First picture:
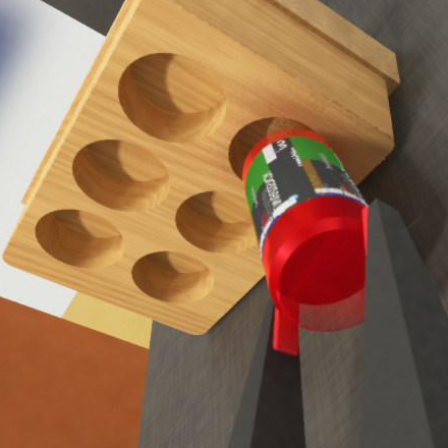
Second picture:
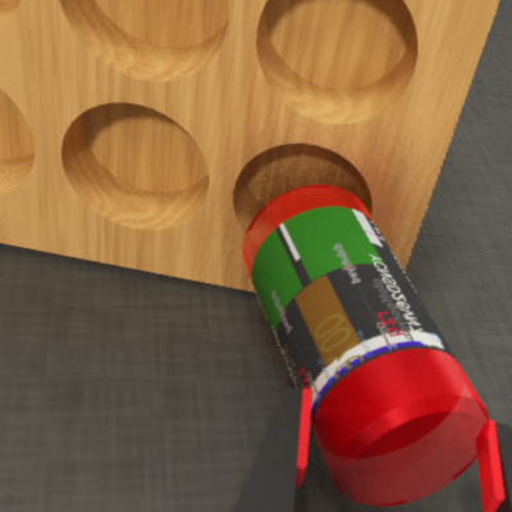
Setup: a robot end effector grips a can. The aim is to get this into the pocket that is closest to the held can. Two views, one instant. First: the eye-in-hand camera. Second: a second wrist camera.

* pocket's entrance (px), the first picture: x=277, y=157
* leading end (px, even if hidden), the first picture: x=289, y=172
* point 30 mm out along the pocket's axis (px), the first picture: x=273, y=221
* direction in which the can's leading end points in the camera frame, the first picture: [-0.20, -0.44, 0.87]
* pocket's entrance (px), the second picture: x=302, y=206
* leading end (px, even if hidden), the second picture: x=305, y=237
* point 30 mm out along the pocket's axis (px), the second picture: x=293, y=286
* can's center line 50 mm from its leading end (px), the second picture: x=382, y=390
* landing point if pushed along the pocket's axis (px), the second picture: x=306, y=221
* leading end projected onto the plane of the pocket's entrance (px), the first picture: x=290, y=159
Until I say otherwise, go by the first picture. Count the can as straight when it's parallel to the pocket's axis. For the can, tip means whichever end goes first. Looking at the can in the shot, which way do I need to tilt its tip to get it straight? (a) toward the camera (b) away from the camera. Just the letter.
a
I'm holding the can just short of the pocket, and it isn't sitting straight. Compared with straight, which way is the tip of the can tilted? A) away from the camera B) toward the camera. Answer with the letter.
A
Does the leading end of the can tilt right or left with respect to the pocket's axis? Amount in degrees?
left, 10°
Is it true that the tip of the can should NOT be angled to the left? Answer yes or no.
yes
